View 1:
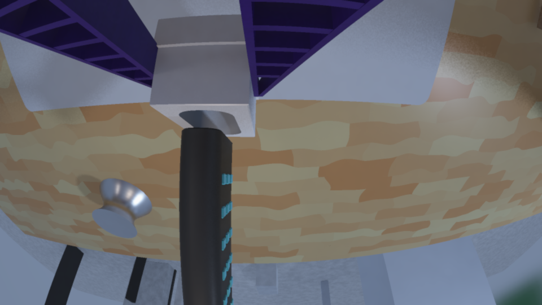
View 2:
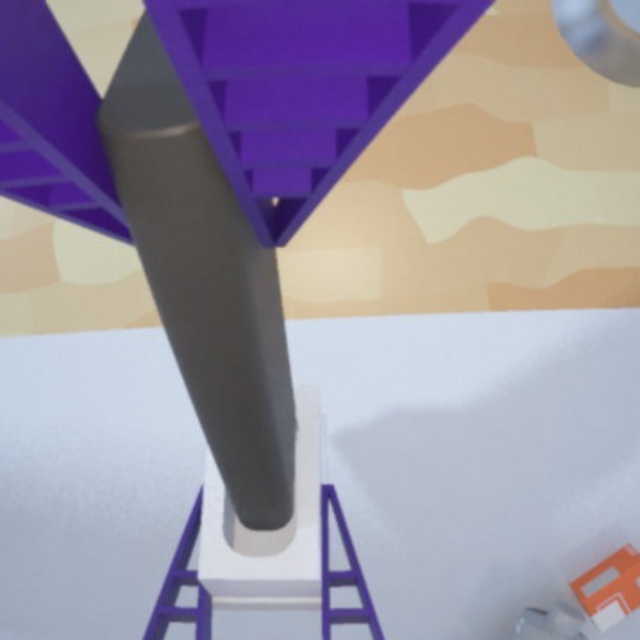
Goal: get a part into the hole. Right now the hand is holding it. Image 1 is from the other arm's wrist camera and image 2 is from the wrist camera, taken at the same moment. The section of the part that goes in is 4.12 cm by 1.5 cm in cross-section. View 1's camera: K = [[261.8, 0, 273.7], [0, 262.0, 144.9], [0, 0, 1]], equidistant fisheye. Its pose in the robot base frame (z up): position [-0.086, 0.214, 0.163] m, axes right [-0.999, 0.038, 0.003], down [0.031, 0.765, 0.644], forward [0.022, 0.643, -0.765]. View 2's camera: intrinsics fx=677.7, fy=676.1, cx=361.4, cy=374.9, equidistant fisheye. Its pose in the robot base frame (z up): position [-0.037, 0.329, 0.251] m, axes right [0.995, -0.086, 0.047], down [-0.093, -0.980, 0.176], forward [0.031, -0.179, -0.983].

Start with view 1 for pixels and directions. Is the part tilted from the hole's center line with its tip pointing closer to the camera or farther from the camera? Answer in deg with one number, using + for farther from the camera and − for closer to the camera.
0

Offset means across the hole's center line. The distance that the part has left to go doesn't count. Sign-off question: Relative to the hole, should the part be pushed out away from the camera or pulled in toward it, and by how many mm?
In toward the camera, 3.4 mm
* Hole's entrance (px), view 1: (214, 125)
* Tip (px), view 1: (210, 136)
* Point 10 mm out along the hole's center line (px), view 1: (212, 149)
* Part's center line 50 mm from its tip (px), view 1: (209, 257)
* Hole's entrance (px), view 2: (261, 475)
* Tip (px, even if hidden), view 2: (267, 458)
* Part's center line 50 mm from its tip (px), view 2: (241, 350)
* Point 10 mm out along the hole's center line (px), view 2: (256, 459)
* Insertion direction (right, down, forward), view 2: [-0.02, 0.53, 0.85]
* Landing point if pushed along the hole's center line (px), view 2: (268, 465)
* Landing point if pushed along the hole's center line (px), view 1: (210, 126)
